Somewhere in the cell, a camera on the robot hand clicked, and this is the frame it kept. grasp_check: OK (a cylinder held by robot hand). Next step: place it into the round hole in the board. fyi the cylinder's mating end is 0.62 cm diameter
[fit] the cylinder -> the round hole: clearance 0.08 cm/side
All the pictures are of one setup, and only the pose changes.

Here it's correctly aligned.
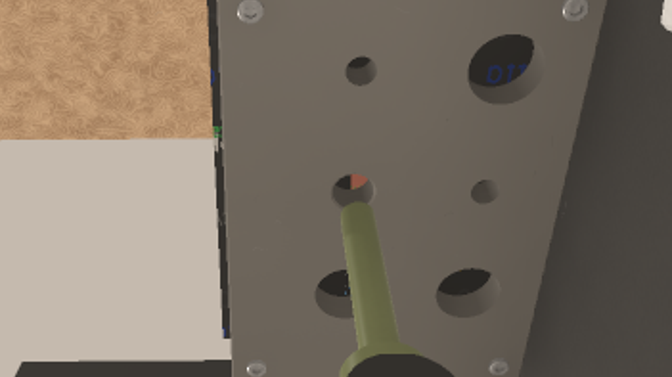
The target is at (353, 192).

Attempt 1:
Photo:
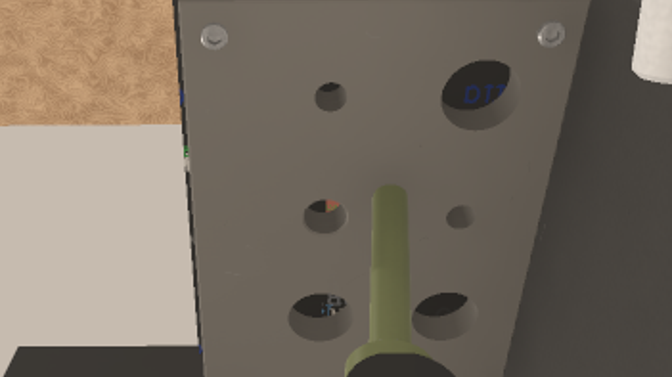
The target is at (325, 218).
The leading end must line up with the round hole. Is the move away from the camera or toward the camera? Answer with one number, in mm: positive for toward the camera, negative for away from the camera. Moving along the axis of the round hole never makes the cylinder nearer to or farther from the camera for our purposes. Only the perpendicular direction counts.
-4

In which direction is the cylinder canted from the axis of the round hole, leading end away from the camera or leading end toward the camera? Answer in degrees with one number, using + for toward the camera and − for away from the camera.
2

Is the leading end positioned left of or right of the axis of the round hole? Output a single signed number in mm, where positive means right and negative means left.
12

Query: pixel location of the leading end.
(390, 198)

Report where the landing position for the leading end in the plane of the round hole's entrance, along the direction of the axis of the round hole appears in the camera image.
(388, 191)

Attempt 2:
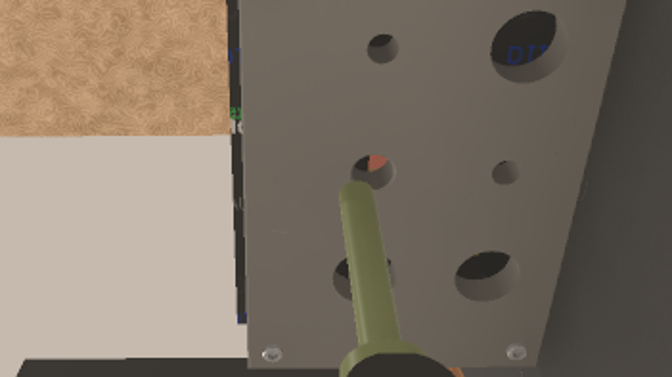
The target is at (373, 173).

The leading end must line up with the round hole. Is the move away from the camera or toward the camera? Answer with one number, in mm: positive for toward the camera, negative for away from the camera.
-2

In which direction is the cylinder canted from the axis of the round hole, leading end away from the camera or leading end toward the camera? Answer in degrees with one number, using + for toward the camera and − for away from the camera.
5

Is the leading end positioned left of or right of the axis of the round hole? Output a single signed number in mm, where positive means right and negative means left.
-4

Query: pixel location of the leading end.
(356, 194)

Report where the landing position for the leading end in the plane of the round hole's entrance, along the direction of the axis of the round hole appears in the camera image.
(351, 169)

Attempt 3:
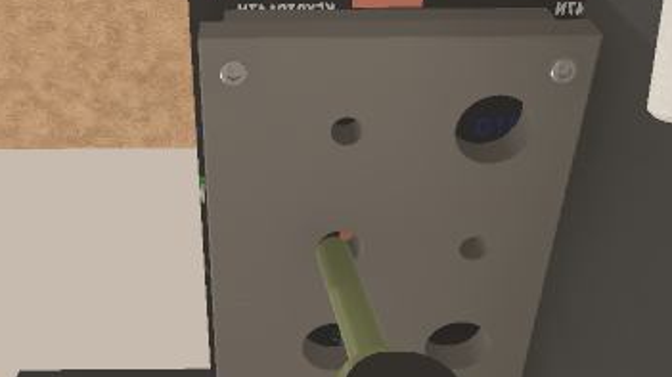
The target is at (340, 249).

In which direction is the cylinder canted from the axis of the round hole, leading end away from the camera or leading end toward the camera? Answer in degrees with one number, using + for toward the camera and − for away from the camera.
-8

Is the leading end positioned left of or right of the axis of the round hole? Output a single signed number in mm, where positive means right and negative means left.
-1

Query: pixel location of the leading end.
(332, 251)

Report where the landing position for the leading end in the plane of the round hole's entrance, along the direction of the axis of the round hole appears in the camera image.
(332, 249)

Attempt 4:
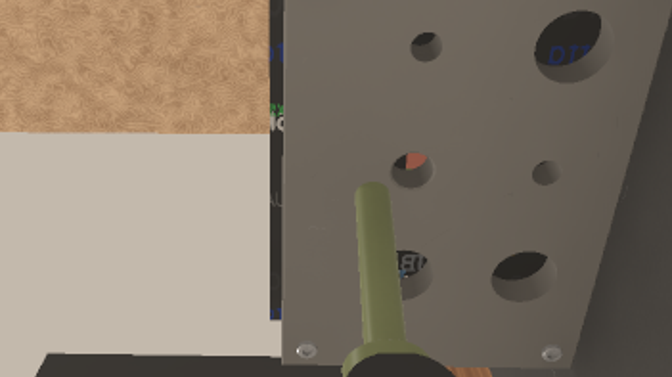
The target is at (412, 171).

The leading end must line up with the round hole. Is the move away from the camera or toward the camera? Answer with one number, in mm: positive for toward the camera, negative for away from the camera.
-3

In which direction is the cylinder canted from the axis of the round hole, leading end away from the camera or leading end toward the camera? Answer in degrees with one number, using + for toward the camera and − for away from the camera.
5

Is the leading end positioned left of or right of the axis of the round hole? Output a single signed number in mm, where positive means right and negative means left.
-8

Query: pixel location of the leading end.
(372, 195)

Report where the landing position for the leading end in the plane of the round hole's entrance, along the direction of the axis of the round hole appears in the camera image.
(368, 168)

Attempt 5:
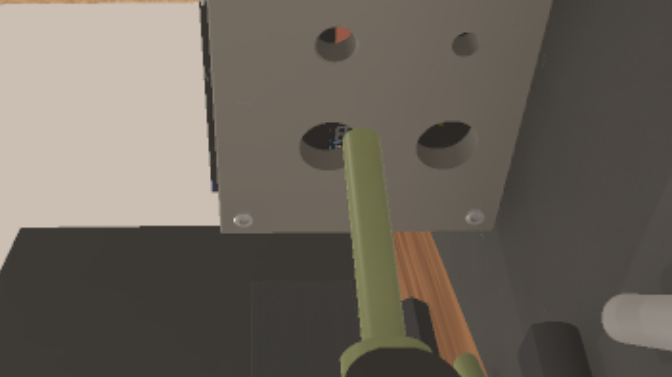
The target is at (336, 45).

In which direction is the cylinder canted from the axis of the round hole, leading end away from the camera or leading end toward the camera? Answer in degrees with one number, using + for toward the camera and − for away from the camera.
11

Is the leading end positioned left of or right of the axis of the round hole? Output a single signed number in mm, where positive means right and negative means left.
2

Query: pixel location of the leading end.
(361, 139)

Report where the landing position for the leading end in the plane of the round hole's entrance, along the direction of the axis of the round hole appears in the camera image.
(346, 45)
